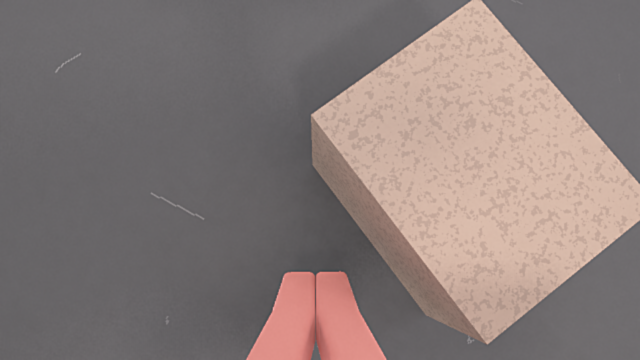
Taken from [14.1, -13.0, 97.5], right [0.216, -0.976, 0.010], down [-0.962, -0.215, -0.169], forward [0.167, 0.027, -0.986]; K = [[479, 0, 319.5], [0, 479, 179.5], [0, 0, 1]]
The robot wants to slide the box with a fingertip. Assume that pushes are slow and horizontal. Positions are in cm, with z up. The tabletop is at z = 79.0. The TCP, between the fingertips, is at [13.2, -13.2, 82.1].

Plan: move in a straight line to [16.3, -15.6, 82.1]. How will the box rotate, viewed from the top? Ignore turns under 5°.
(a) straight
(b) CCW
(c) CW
a

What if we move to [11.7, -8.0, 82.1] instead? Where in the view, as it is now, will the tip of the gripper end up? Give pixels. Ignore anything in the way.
[144, 303]

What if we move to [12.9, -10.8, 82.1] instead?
[241, 283]

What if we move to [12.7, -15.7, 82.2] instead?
[390, 325]

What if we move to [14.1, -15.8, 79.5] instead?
[391, 278]

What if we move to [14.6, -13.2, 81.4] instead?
[324, 247]
